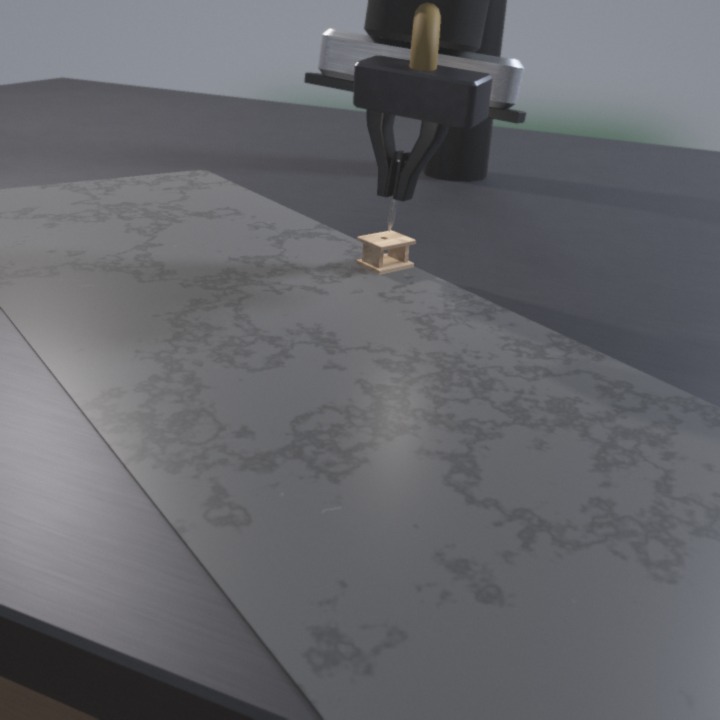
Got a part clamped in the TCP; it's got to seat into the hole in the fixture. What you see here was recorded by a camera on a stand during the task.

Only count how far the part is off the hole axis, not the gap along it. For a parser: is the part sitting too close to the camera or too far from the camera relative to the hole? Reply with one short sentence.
It is too far from the camera.
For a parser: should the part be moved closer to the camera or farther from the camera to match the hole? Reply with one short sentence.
It should be moved closer to the camera.
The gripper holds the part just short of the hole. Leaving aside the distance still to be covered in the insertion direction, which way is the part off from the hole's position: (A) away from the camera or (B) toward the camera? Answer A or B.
A
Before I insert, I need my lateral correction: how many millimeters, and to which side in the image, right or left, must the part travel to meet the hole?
2.8 mm, left
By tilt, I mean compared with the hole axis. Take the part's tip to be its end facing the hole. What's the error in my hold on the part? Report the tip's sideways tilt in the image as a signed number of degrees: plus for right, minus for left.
-6°
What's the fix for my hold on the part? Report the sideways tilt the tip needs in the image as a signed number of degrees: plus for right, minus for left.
6°
